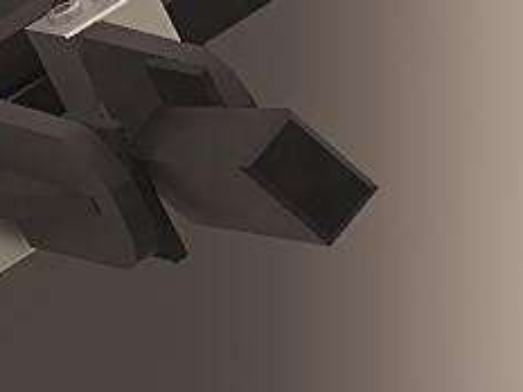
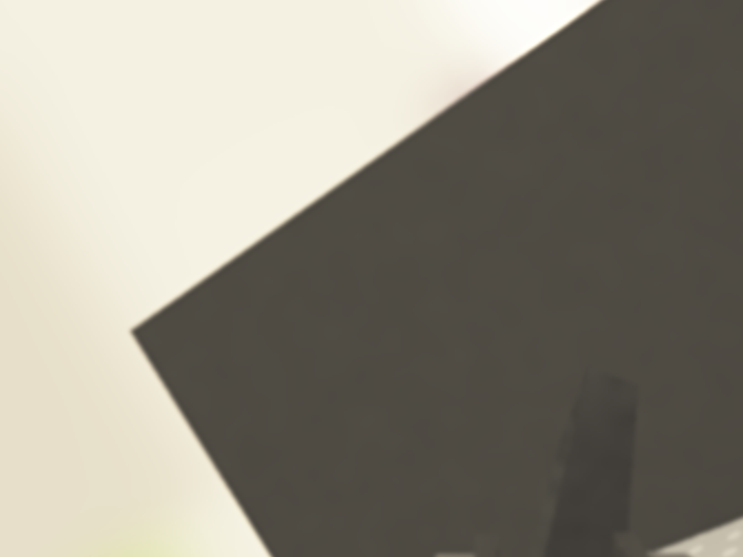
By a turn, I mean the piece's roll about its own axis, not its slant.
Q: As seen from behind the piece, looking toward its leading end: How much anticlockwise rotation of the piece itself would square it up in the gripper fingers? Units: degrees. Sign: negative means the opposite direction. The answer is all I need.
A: 19
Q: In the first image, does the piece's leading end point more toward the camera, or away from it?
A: toward
